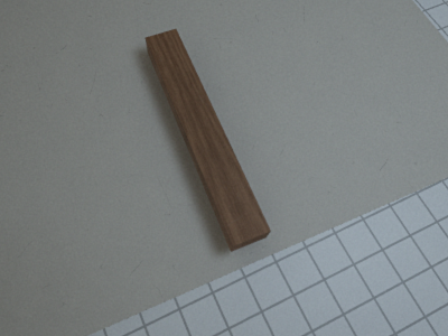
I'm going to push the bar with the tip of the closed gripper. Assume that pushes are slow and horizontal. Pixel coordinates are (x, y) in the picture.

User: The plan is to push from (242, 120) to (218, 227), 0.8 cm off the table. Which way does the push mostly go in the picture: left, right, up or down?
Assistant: down

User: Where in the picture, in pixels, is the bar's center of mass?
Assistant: (201, 130)

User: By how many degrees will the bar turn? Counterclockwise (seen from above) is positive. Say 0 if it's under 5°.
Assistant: -18
